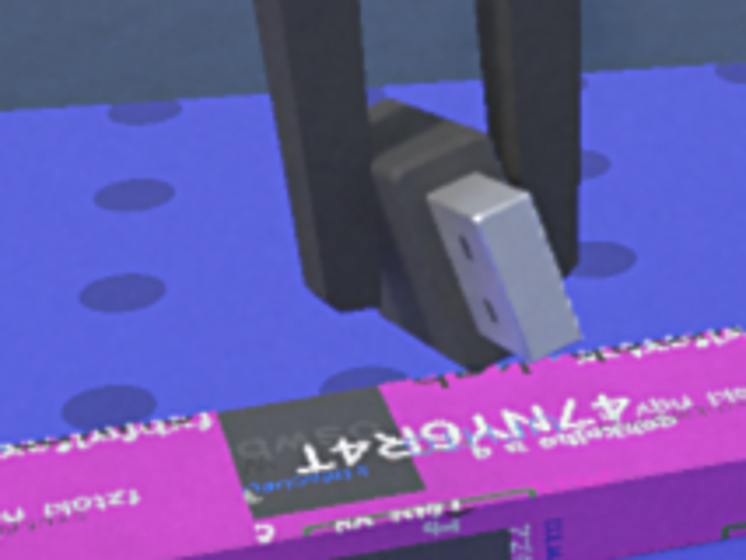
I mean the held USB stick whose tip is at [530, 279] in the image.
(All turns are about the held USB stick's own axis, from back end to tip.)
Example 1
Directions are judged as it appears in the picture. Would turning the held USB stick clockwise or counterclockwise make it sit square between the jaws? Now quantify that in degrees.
clockwise, 17°
